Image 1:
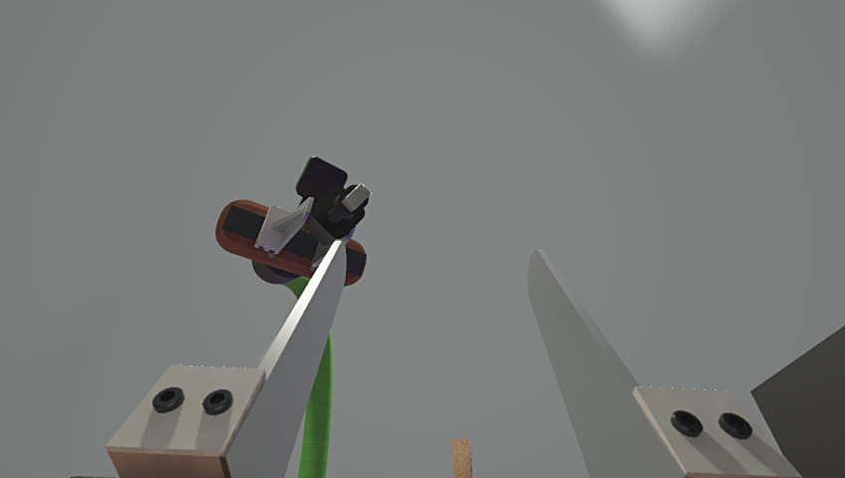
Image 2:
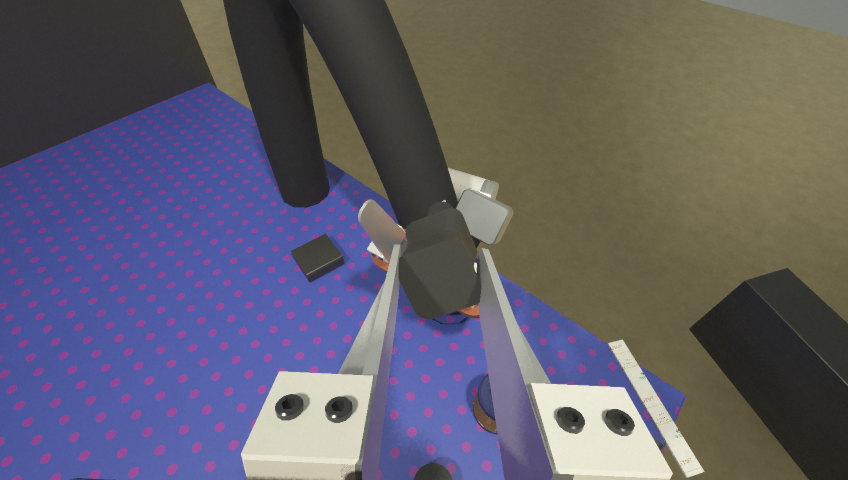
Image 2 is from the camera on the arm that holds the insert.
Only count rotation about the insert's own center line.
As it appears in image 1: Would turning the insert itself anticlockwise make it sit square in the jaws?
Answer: Yes
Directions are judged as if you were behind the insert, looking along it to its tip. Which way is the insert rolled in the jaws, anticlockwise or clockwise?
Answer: Anticlockwise
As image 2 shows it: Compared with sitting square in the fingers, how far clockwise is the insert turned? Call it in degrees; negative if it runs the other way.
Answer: -26
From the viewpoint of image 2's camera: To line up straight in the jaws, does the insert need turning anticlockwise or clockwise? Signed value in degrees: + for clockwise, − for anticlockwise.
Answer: +26
